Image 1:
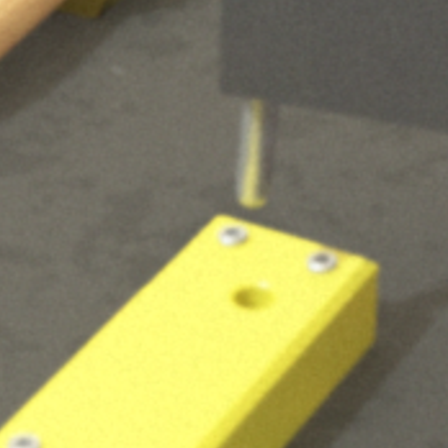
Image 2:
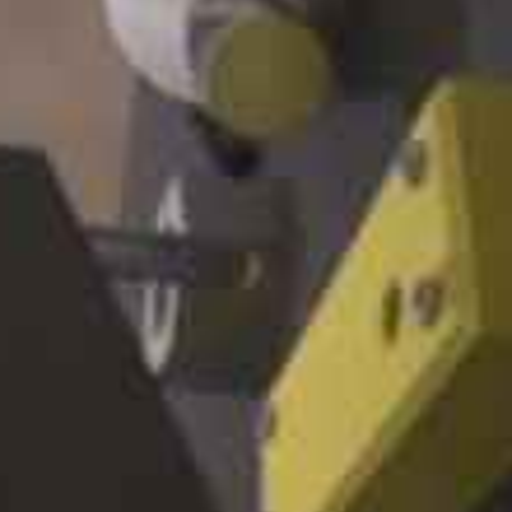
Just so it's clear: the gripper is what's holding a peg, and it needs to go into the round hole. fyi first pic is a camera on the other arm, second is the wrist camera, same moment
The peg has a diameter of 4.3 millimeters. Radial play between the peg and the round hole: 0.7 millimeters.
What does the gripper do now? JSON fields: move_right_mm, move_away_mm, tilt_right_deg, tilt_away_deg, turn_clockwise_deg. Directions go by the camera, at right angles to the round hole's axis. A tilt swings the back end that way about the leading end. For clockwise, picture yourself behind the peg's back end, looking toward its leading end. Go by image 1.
{"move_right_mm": 0.3, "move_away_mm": -2.8, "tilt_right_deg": -5, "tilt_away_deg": -2, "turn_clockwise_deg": 0}
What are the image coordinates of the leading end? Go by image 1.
[251, 203]
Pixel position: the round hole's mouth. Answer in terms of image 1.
[253, 296]
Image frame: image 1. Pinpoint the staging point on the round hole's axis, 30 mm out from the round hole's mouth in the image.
[254, 95]
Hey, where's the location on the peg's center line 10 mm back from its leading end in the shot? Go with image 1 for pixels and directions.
[258, 134]
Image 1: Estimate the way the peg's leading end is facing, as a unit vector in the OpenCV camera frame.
[0.00, 0.79, 0.62]
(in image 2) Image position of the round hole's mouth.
[390, 314]
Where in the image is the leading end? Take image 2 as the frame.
[257, 268]
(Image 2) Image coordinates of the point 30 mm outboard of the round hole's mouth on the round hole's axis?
[47, 275]
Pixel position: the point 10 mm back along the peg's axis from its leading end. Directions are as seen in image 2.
[142, 255]
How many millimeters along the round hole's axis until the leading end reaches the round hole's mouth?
13 mm
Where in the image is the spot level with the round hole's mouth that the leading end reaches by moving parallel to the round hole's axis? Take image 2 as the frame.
[397, 284]
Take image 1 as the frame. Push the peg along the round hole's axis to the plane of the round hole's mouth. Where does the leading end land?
[251, 283]
